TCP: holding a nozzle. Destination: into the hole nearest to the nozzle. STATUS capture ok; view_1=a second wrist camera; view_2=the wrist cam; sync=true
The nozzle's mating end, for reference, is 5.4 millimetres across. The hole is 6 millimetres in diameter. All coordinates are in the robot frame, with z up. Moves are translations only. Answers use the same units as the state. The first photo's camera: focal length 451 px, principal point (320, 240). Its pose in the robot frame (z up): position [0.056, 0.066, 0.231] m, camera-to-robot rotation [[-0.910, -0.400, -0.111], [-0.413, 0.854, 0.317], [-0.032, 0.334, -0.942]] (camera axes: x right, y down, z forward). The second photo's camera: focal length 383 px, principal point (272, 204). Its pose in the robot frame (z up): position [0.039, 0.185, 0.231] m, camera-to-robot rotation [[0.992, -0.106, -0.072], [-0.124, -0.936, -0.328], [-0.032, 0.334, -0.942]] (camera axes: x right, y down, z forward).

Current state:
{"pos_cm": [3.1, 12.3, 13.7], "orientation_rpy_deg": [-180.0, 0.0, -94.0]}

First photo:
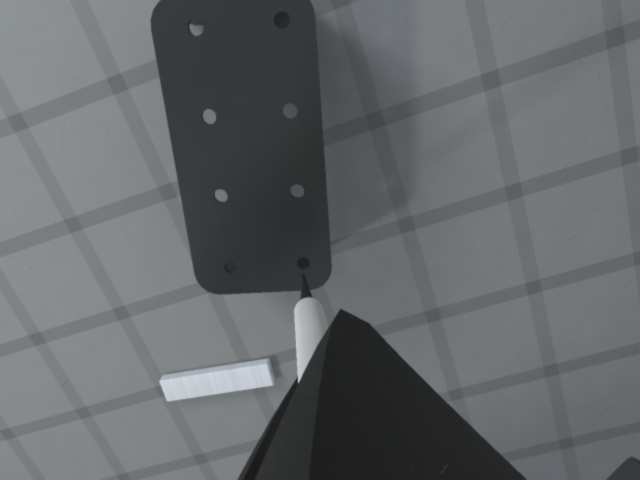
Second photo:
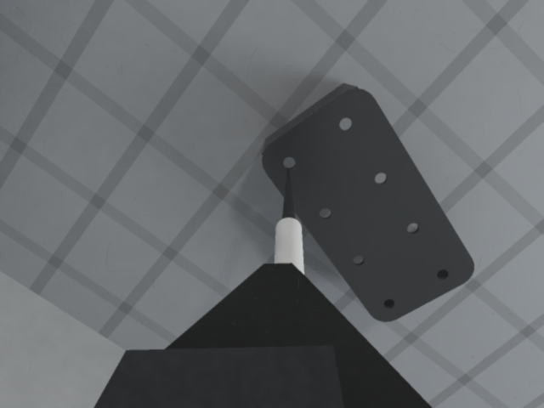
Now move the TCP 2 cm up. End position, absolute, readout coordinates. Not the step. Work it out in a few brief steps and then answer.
Now at [3.1, 12.3, 13.7]
Move by [0.0, 0.0, 2.0]
x: 3.1 + 0.0 = 3.1
y: 12.3 + 0.0 = 12.3
z: 13.7 + 2.0 = 15.7
=> [3.1, 12.3, 15.7]
